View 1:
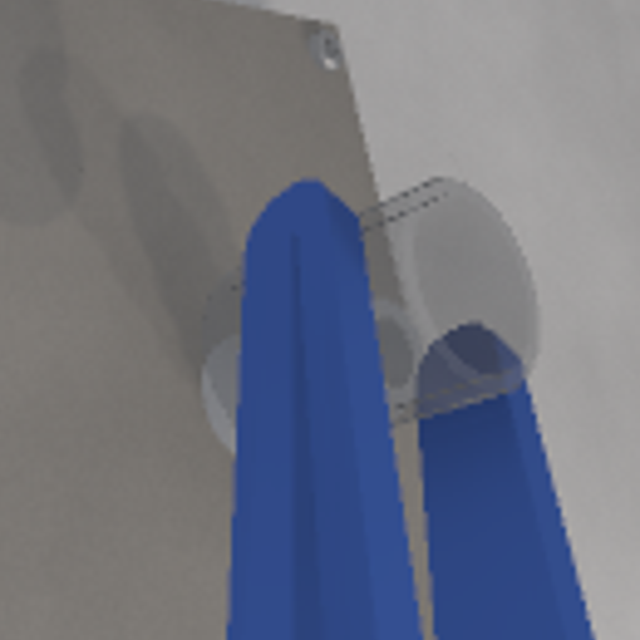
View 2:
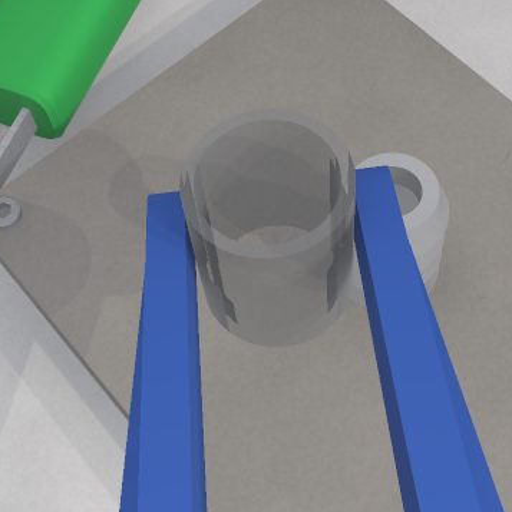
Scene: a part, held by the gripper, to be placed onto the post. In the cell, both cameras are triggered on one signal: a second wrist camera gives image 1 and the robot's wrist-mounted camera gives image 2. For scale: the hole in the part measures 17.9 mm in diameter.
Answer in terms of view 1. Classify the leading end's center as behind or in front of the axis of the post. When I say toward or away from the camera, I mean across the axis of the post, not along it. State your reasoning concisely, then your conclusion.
View 1: leading end at [272, 360], post at [390, 351]
View 2: leading end at [277, 279], post at [392, 191]
Let g be the gap along the axis, d the offset away from view 1's camera, and s the offset downward in view 1
s ≈ -3.5 mm
In view 1 it looks -12.2 mm out along the axis: 0.81 g + 0.59 d + 0.01 s = -12.2
In view 2 it looks -14.9 mm across the axis (right is positive): 0.54 d + 0.84 s = -14.9
Solving: g = 1.1 mm, d = -22.1 mm
Answer: In front
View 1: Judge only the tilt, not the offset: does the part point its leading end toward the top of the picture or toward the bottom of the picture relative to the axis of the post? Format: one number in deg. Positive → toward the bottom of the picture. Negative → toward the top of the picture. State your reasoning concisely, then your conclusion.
Leading end at [272, 360]
20 mm back along its center line: [418, 305]
If it were straight, that would be at [418, 307]
The difference has a component of 1.4 px toward the top of the picture
At about 10.24 px/mm, that's 1.4 / 10.24 = 0.1 mm
Its rear end leans asin(0.1 / 20) = 0° that way
Answer: 0
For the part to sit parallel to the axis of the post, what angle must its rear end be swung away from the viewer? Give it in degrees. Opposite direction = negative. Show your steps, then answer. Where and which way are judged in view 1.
If it were straight, the part would be seen about 49° from end-on
It's seen about 49° from end-on
Its rear end leans 49 - 49 = 0°
Answer: 0
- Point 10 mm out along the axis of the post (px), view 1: [457, 328]
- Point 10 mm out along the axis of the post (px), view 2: [395, 154]
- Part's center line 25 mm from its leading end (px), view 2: [267, 188]
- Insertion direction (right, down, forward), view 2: [0.15, 0.44, 0.89]
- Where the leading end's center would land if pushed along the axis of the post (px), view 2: [277, 283]
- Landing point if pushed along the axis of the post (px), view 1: [265, 363]
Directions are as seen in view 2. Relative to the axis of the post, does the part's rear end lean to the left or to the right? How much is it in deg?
0 degrees
